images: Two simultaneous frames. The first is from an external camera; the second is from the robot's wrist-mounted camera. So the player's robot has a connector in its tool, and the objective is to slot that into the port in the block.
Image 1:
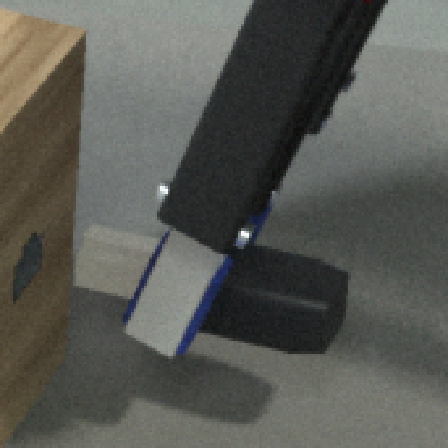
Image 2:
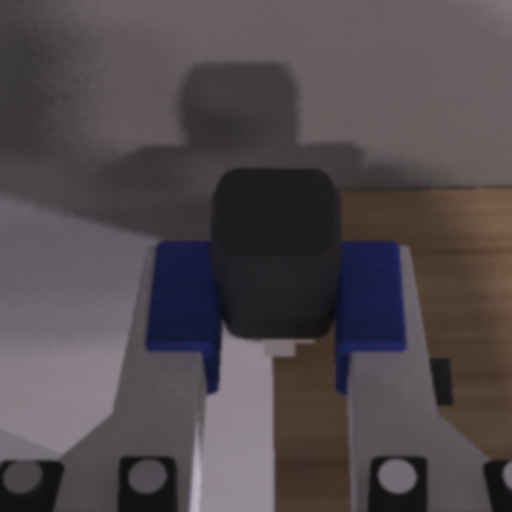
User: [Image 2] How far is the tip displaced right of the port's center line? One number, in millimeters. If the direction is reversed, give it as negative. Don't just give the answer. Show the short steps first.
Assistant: Tip at (279, 324), port at (412, 382)
Gap along the axis ≈ 3.1 mm
Pushed straight in, it lands at (280, 330)
Its miss has a component of 137.7 px left
Scale that way ≈ 5.93 px/mm
Offset = 137.7 / 5.93 = 23.2 mm
Final answer: -23.2

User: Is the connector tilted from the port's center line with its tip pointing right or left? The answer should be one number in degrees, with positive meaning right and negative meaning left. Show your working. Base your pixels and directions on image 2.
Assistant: Tip at (279, 324)
30 mm back along its center line: (277, 265)
If it were straight, that would be at (274, 254)
The difference has a component of 4.1 px right
At about 7.14 px/mm, that's 4.1 / 7.14 = 0.6 mm
Its back end leans asin(0.6 / 30) = 1° that way, so its tip points left
Final answer: -1

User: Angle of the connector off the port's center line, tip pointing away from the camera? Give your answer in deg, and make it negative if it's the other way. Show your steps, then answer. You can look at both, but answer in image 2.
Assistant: Tip at (279, 324)
30 mm back along its center line: (277, 265)
If it were straight, that would be at (274, 254)
The difference has a component of 9.8 px closer to the camera
At about 6.63 px/mm, that's 9.8 / 6.63 = 1.5 mm
Its back end leans asin(1.5 / 30) = 3° that way, so its tip points farther from the camera
Final answer: 3

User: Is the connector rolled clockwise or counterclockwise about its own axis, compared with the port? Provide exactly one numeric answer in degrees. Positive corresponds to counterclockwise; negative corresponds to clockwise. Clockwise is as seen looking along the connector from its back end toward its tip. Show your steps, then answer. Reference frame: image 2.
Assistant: Across its tip, its midline runs from (245, 324) to (314, 324)
Matched to the port, that would run from (245, 325) to (314, 324)
So it's rolled about 1° clockwise
Final answer: -1

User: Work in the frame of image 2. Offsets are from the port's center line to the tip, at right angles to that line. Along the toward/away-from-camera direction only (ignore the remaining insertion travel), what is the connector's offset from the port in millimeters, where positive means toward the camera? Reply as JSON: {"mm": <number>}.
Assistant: {"mm": -6.0}

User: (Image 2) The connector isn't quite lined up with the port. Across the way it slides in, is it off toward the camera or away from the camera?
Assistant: away
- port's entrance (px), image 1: (27, 267)
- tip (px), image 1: (85, 255)
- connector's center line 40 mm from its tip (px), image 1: (286, 301)
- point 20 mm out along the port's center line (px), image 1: (130, 296)
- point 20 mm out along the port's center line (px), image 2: (425, 346)
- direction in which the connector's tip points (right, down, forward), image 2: [-0.01, 0.30, 0.95]
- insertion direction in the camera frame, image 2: [0.00, 0.35, 0.94]
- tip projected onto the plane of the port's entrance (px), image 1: (70, 251)

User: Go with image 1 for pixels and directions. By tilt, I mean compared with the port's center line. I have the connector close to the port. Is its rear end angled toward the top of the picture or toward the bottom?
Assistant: Top

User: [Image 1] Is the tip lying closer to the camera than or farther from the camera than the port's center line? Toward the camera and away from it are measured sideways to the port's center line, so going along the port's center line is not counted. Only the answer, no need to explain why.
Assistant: farther

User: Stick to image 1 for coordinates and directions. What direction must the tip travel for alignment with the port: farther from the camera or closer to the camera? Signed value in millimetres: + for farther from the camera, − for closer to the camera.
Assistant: -23.5
